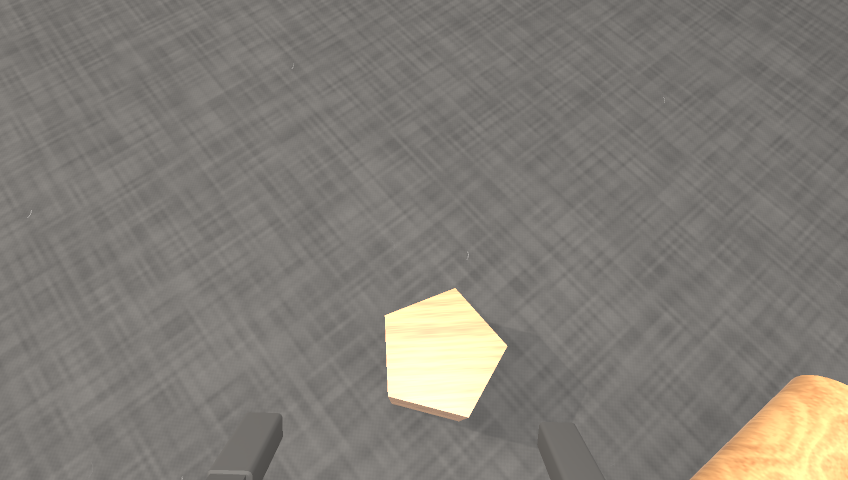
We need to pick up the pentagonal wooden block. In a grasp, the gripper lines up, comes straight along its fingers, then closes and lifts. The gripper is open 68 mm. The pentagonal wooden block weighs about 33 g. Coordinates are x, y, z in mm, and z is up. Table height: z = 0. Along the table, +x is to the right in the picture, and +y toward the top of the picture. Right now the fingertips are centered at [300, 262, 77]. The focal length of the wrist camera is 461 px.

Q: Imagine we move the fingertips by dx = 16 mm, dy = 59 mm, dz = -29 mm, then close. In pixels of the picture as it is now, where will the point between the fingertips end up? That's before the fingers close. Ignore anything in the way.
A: [455, 262]

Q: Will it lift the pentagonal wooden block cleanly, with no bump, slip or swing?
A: No.

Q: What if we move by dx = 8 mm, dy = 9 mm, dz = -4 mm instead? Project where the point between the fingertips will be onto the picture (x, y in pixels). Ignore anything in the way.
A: [437, 394]
